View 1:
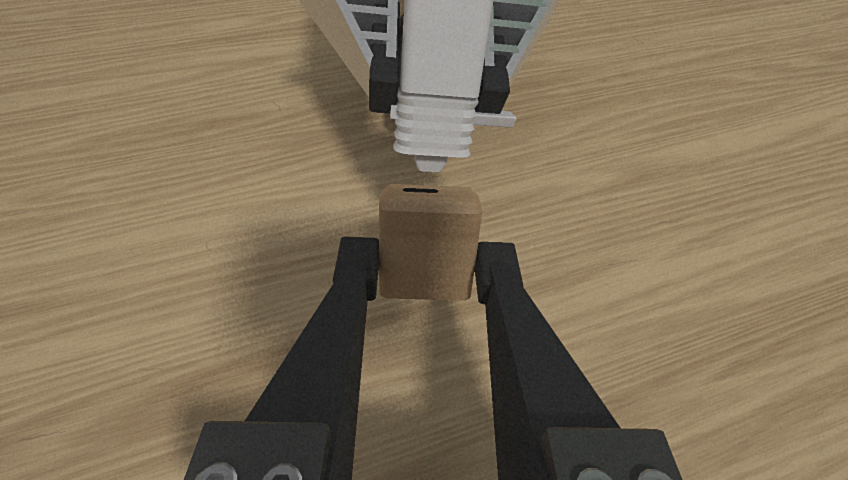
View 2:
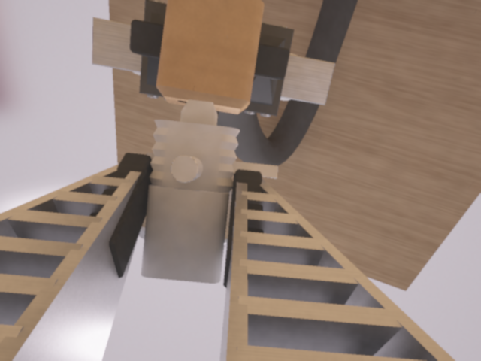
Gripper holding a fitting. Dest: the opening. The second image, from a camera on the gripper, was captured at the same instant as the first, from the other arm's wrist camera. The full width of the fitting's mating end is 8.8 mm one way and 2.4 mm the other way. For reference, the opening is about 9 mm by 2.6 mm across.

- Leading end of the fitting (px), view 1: [429, 170]
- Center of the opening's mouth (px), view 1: [420, 190]
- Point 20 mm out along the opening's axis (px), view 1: [424, 108]
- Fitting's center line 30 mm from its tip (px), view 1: [442, 50]
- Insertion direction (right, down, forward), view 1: [-0.05, 0.86, 0.50]
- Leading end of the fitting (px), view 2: [200, 101]
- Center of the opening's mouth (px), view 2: [193, 103]
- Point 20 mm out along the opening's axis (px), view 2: [183, 174]
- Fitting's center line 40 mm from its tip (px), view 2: [184, 263]
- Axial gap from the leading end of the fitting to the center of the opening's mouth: 1 mm
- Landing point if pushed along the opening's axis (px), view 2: [201, 96]
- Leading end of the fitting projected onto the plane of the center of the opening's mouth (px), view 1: [429, 174]

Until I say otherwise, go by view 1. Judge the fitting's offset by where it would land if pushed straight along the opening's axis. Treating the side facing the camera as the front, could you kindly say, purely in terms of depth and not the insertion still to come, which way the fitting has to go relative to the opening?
Toward the front

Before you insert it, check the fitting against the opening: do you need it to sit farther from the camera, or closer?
Closer

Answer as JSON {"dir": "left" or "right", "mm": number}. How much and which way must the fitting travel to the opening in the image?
{"dir": "left", "mm": 2}

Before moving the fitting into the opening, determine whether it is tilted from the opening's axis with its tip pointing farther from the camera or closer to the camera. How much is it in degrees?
0°

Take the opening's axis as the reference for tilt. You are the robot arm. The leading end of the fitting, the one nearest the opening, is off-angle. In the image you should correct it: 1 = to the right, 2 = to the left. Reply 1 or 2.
1

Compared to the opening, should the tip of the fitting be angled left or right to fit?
Right.

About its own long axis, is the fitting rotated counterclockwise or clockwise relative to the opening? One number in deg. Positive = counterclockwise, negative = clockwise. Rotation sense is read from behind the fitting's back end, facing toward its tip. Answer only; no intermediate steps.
4

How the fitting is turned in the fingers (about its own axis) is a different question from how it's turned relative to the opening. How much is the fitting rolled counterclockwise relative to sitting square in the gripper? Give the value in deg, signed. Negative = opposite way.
0
